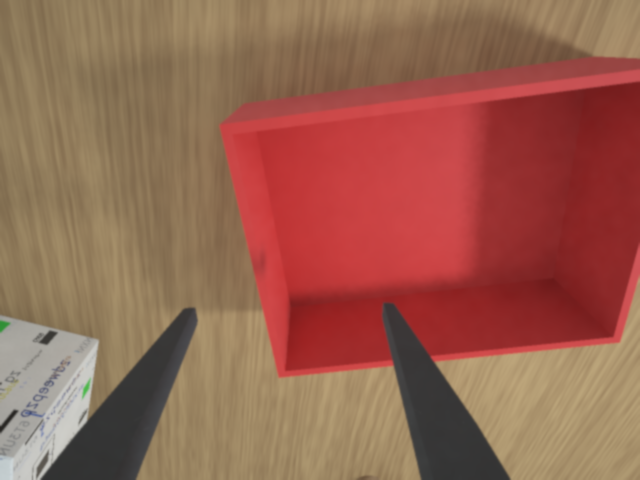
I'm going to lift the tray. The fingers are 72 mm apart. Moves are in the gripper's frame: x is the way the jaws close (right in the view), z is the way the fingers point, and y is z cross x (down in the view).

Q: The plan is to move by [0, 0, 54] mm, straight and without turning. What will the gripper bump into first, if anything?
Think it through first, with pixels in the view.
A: Path of the gripper's tip: [289, 311] to [295, 246]
Height above the table: 81 mm to 27 mm
Nothing is in the way.
Answer: Nothing

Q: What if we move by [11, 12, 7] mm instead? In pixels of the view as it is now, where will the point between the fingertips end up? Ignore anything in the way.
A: [319, 325]

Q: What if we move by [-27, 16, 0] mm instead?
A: [225, 344]

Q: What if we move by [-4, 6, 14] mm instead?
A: [281, 303]
